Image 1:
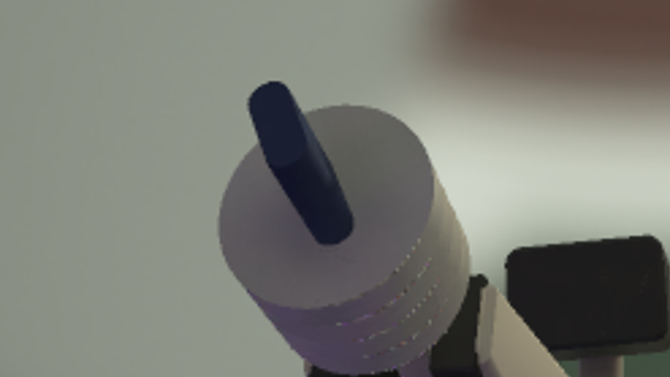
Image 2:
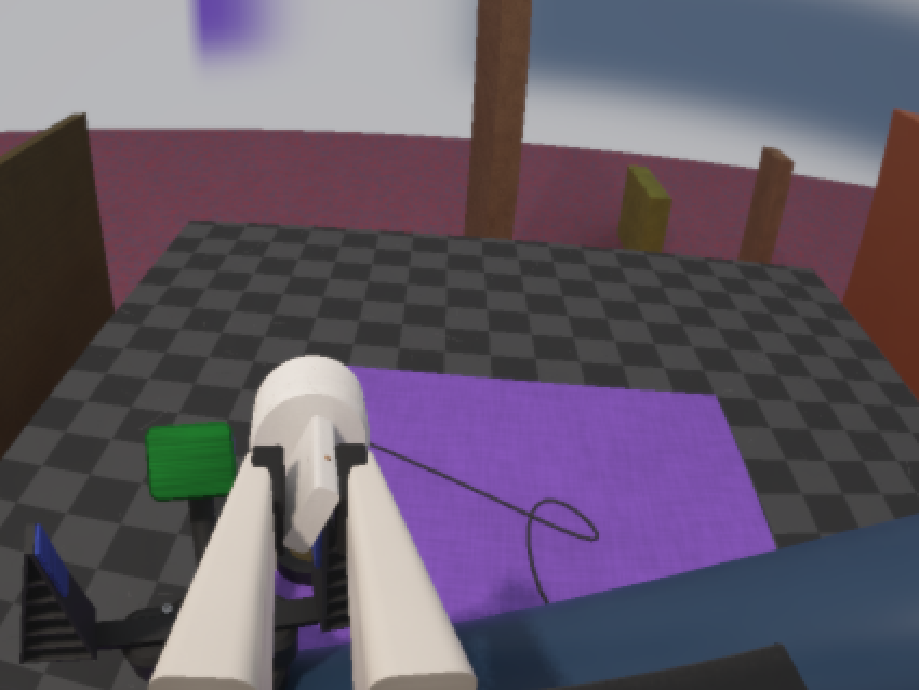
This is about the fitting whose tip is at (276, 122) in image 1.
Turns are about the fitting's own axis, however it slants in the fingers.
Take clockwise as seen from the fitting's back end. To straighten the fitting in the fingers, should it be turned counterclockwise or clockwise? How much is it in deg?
Counterclockwise, 26°
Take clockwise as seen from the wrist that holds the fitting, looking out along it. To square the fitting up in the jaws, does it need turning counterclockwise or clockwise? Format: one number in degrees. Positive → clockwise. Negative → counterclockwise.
-26
